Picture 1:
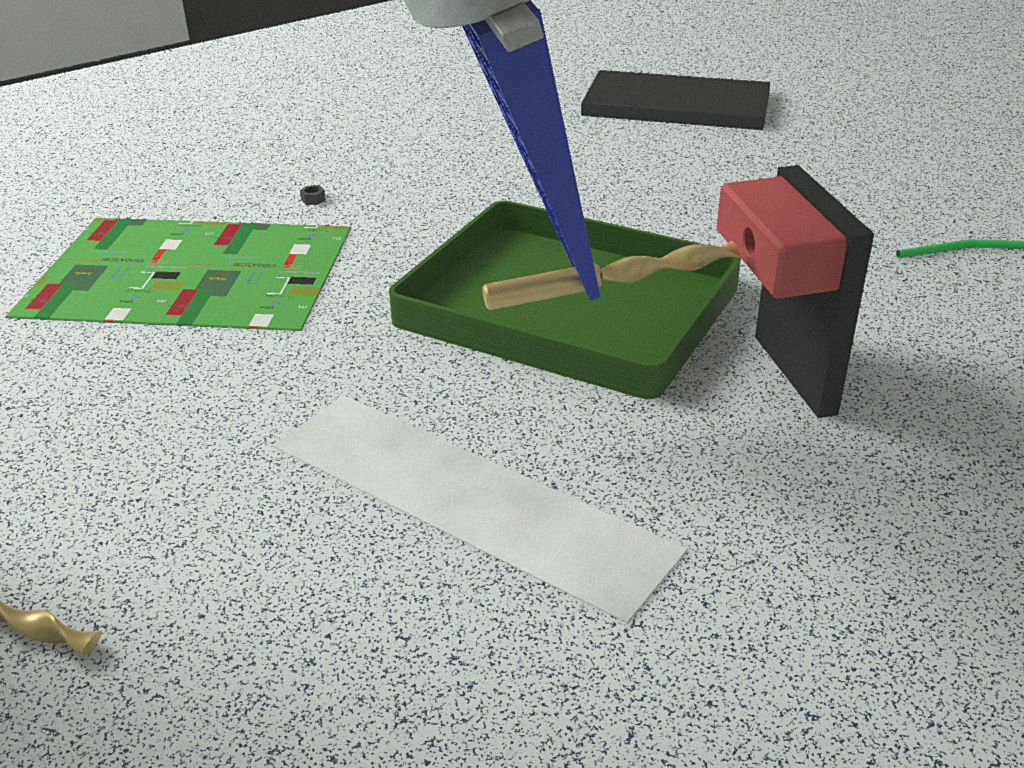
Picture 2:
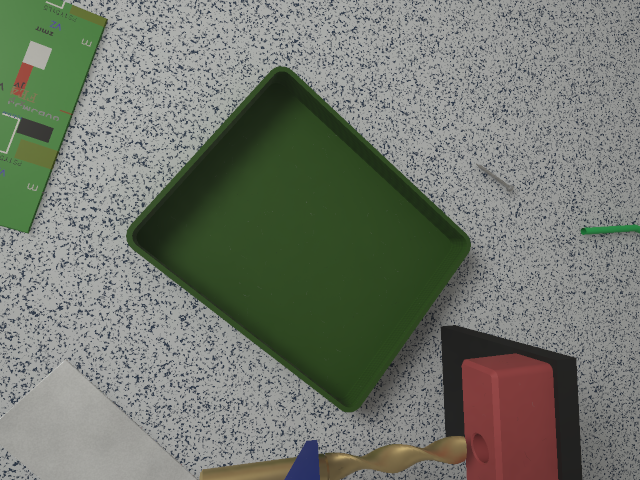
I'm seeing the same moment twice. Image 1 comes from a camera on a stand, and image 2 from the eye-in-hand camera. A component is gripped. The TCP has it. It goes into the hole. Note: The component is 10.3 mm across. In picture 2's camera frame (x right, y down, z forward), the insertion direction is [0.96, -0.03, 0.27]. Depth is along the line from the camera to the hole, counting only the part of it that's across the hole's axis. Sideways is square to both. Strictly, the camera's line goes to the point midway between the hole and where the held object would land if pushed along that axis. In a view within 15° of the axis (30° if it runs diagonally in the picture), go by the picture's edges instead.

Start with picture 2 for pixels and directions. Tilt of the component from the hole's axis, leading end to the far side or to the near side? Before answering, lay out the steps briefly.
If it were straight, the component would be seen about 61° from end-on
It's seen about 64° from end-on
Its rear end leans 64 - 61 = 3° to the far side, so its leading end points to the near side
=> near side
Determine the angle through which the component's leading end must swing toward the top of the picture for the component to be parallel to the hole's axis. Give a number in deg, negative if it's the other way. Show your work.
Leading end at [463, 448]
50 mm back along its center line: [345, 465]
If it were straight, that would be at [348, 469]
The difference has a component of 4.6 px toward the top of the picture
At about 2.94 px/mm, that's 4.6 / 2.94 = 1.6 mm
Its rear end leans asin(1.6 / 50) = 2° that way, so its leading end points toward the bottom of the picture
=> 2
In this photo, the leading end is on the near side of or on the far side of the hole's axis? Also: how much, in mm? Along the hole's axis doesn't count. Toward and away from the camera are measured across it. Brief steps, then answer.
Picture 2: leading end at [463, 448], hole at [479, 448]
Picture 1: leading end at [735, 249], hole at [748, 242]
Let g be the gap along the axis, d the offset away from picture 2's camera, and s the offset downward in picture 2
s ≈ -1.0 mm
In picture 2 it looks 6.1 mm out along the axis: 0.86 g + 0.52 d = 6.1
In picture 1 it looks 2.3 mm across the axis (down is positive): 1.0 d + 0.05 s = 2.3
Solving: g = 5.7 mm, d = 2.3 mm
=> 2.3 mm to the far side
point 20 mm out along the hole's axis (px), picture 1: [702, 248]
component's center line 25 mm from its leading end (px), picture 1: [676, 260]
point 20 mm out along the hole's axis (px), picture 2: [435, 456]
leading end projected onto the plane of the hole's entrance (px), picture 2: [475, 446]
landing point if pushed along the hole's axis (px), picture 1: [748, 247]
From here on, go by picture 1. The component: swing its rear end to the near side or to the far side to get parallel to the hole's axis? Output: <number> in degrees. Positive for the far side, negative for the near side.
-2
